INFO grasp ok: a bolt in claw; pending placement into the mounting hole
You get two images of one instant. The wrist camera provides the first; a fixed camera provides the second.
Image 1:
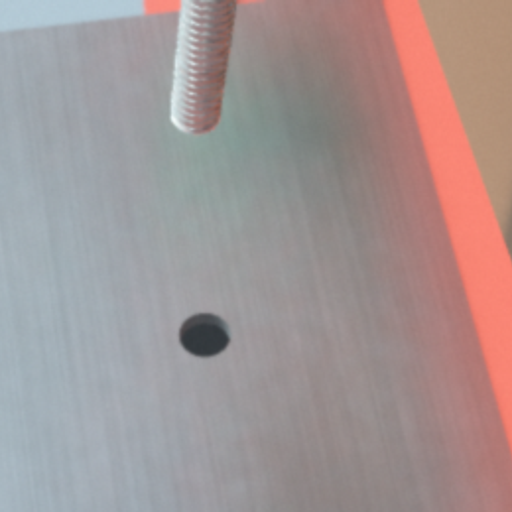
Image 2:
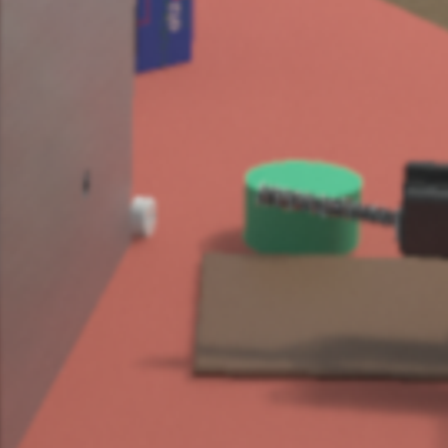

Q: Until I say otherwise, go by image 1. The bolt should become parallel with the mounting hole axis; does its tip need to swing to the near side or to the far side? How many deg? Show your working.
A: Tip at (195, 116)
10 mm back along its center line: (206, 24)
If it were straight, that would be at (191, 21)
The difference has a component of 2.3 px to the near side
At about 10.56 px/mm, that's 2.3 / 10.56 = 0.2 mm
Its back end leans asin(0.2 / 10) = 1° that way, so its tip points to the far side
Final answer: near side, 1°
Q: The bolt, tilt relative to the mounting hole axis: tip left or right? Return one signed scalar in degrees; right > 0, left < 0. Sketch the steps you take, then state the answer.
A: Tip at (195, 116)
10 mm back along its center line: (206, 24)
If it were straight, that would be at (191, 21)
The difference has a component of 14.9 px right
At about 13.92 px/mm, that's 14.9 / 13.92 = 1.1 mm
Its back end leans asin(1.1 / 10) = 6° that way, so its tip points left
Final answer: -6
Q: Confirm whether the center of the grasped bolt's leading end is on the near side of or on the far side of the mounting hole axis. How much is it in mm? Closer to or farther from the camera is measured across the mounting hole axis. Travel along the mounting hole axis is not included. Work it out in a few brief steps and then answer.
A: Image 1: tip at (195, 116), mounting hole at (204, 334)
Image 2: tip at (259, 193), mounting hole at (86, 183)
Let g be the gap along the axis, d the offset away from image 1's camera, and s the offset to the right in image 1
s ≈ 0.0 mm
In image 1 it looks 17.0 mm out along the axis: 0.54 g + 0.84 d = 17.0
In image 2 it looks 28.9 mm out along the axis: 0.98 g + 0.2 d + 0.04 s = 28.9
Solving: g = 29.2 mm, d = 1.5 mm
Final answer: far side, 1.5 mm
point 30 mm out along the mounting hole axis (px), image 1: (196, 123)
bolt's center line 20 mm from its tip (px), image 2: (375, 215)
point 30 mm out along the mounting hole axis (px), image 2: (263, 196)
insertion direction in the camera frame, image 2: [-1.00, -0.06, 0.05]
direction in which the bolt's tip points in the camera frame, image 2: [-0.98, -0.17, 0.05]
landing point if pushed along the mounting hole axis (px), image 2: (88, 182)
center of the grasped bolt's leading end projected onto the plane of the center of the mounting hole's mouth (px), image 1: (203, 322)
